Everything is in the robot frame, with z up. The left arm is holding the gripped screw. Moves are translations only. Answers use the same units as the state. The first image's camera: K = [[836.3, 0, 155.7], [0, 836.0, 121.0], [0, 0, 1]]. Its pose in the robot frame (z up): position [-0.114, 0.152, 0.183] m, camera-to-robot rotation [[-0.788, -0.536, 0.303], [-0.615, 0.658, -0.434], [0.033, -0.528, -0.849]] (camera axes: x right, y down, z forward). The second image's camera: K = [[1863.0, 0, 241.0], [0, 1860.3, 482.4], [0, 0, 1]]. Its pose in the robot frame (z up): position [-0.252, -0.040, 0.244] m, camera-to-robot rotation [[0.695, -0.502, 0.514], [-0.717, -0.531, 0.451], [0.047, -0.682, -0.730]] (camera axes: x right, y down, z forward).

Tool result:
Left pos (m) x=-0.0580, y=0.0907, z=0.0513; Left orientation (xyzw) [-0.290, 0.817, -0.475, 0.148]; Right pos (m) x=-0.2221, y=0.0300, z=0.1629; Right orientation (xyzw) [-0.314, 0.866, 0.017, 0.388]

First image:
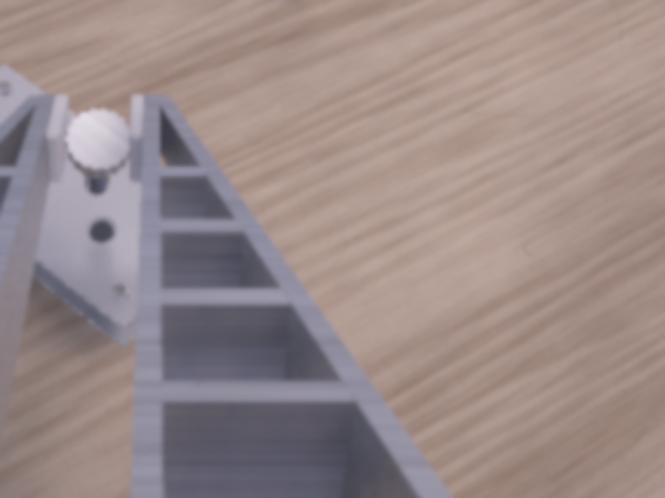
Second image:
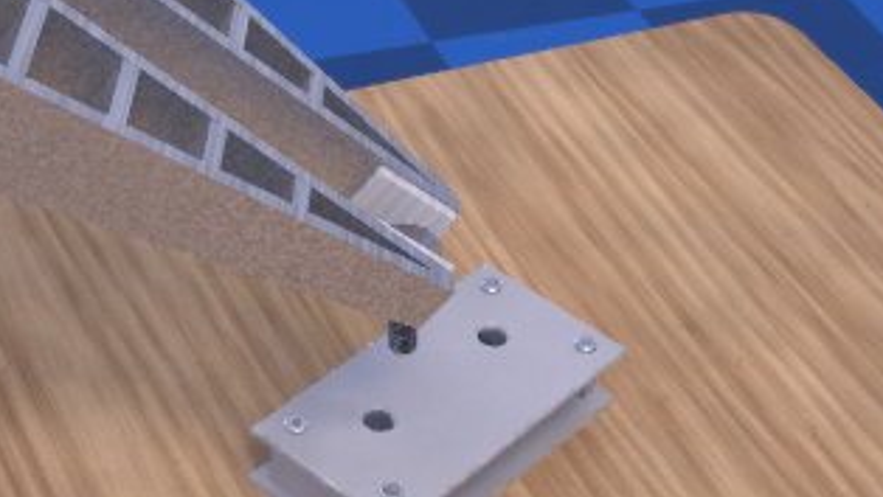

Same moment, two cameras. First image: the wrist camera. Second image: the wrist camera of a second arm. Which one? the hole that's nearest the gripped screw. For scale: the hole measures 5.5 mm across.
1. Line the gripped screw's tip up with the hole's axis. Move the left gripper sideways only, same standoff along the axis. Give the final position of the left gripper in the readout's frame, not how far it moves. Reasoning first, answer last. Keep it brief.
Now at x=-0.0580, y=0.0907, z=0.0513
Move by x=-0.0020, y=0.0014, z=0.0000
x: -0.0580 - 0.0020 = -0.0600
y: 0.0907 + 0.0014 = 0.0921
z: 0.0513 + 0.0000 = 0.0513
=> x=-0.0600, y=0.0921, z=0.0513
